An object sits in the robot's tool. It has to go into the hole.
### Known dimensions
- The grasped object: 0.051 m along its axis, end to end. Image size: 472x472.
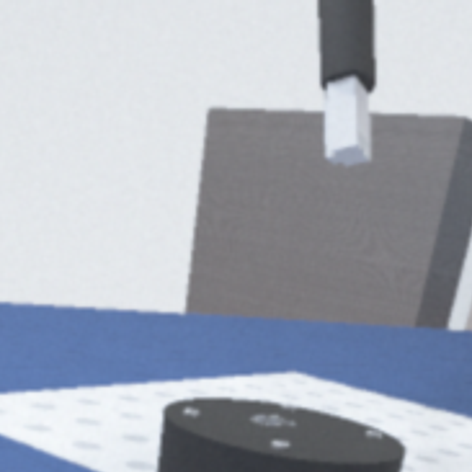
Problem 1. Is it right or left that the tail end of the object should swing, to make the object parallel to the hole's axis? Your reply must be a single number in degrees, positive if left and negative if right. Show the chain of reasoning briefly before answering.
Lower end at (350, 156)
30 mm back along its center line: (346, 18)
If it were straight, that would be at (379, 5)
The difference has a component of 29.8 px left
At about 4.29 px/mm, that's 29.8 / 4.29 = 6.9 mm
Its tail end leans asin(6.9 / 30) = 13° that way, so its lower end points right
Answer: -13
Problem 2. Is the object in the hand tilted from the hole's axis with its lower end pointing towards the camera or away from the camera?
towards
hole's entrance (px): (273, 421)
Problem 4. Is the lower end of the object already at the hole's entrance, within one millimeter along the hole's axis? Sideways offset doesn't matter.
no
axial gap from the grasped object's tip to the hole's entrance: 66.8 mm
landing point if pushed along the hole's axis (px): (300, 427)
